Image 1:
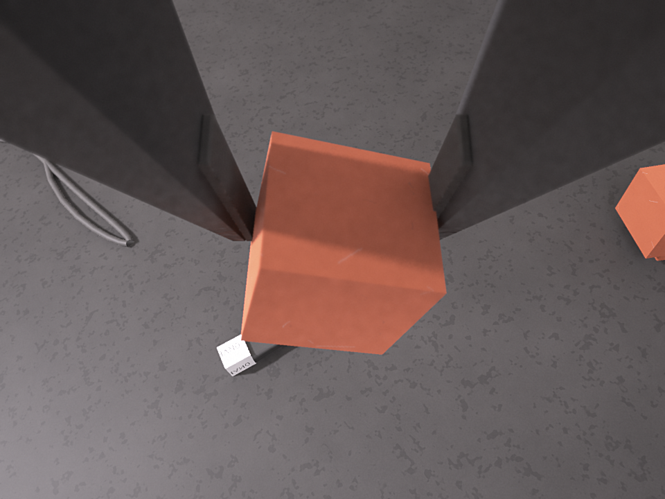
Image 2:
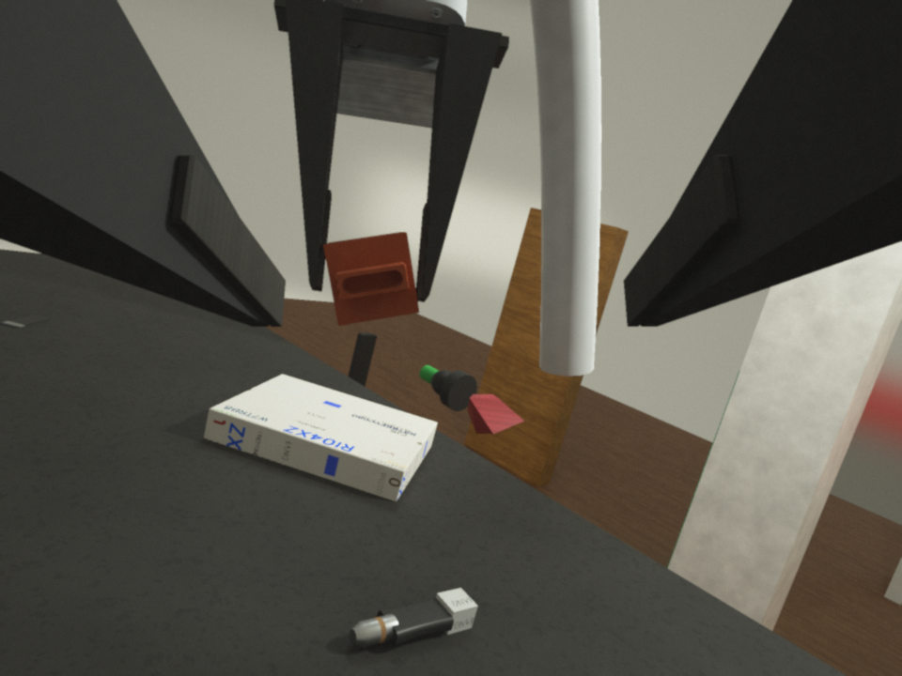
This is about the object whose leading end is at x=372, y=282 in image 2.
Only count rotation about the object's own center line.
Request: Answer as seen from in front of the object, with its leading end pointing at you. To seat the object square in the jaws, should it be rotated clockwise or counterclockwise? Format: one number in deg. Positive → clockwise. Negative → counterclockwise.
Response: 15
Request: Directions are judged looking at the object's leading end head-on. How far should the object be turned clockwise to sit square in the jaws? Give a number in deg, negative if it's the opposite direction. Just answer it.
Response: 15
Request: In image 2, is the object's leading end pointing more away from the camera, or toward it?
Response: Toward
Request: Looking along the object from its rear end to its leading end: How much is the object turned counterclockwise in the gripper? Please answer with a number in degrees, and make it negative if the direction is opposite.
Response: -15
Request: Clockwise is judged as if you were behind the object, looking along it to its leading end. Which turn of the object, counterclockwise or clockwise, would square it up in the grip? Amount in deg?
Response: Counterclockwise, 15°
